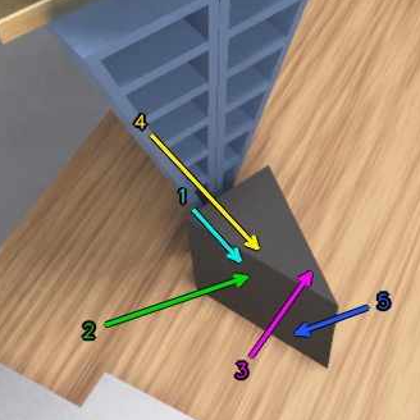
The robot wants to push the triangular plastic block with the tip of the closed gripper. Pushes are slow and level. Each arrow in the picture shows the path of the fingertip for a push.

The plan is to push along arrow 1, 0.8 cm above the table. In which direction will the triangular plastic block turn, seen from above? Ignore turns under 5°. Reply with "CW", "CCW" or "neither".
neither
